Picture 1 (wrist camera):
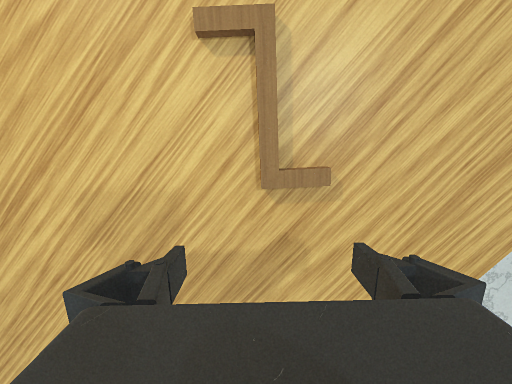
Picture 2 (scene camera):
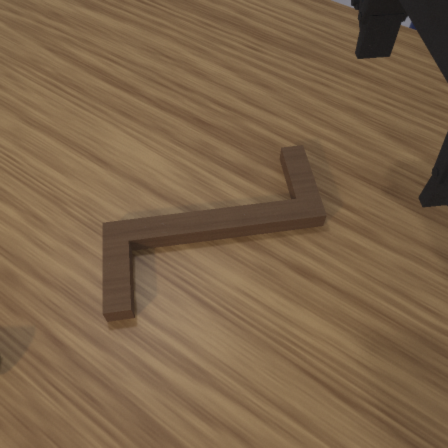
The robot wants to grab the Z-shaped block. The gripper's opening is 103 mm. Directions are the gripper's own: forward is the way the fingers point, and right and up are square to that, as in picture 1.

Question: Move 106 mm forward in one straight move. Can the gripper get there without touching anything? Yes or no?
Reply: No

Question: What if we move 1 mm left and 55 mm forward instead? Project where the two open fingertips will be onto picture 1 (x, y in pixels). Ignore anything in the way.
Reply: [202, 226] and [323, 224]

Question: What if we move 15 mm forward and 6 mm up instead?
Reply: [191, 241] and [343, 238]
